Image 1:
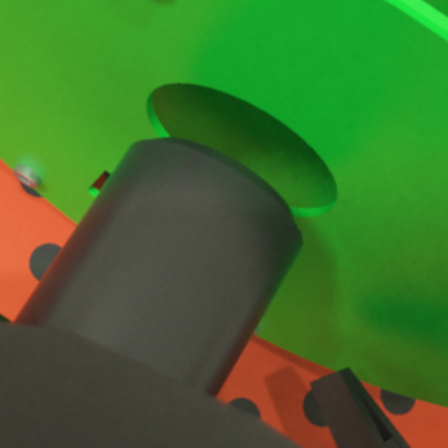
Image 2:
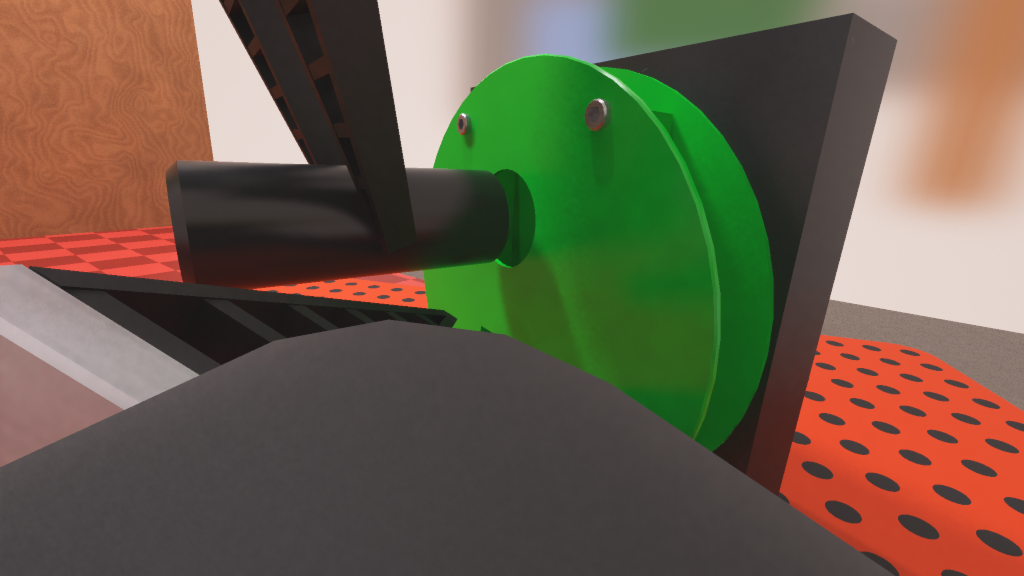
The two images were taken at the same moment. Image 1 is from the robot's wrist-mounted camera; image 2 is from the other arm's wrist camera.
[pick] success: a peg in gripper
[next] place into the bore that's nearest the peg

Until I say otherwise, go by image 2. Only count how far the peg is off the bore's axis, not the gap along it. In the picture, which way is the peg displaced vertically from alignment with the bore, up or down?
Up
